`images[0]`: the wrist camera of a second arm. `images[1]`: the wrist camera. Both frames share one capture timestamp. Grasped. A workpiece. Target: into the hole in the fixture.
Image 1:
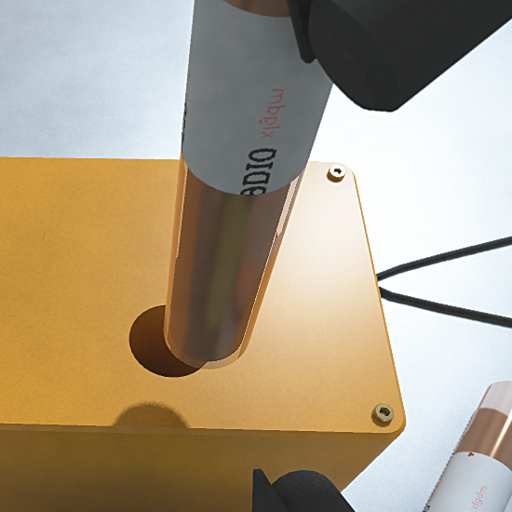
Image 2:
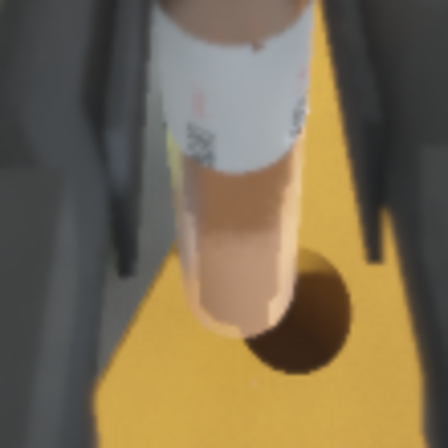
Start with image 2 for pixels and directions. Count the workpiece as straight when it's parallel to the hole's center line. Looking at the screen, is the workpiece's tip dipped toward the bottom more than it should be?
Yes
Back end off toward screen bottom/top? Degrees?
Toward screen top, 5.0°
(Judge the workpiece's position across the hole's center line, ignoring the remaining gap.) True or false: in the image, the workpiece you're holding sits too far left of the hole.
True
